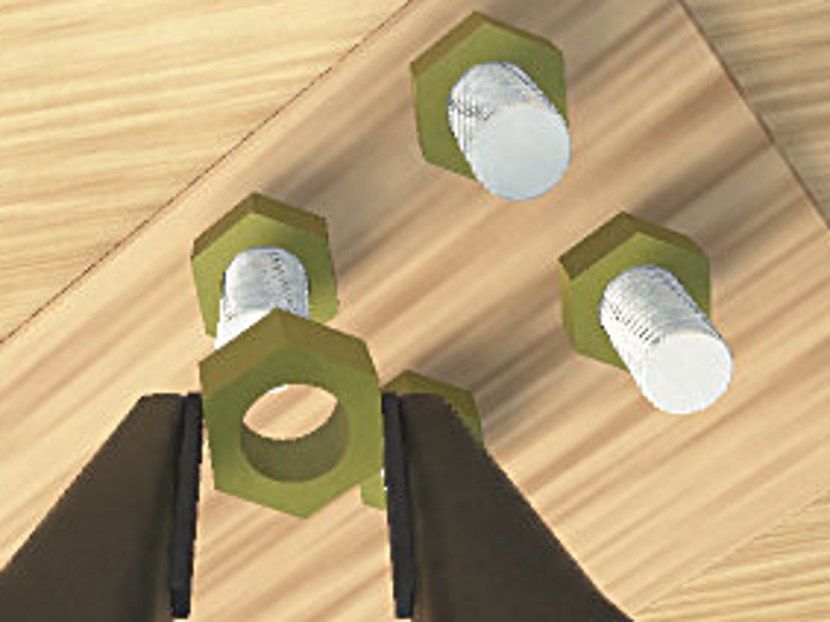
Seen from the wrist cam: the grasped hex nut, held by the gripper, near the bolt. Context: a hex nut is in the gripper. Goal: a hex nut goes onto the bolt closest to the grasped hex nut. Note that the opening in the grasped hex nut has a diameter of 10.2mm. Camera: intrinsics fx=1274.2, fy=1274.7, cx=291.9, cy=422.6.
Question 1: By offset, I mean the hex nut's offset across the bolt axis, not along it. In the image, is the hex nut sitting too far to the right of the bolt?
Yes

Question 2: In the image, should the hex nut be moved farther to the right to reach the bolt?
No

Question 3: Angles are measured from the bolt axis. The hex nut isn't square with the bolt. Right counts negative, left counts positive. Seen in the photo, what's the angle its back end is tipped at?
-5.9°

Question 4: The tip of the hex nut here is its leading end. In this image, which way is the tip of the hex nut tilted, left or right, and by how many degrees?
Left, 5.9 degrees

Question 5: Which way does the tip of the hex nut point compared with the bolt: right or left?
Left
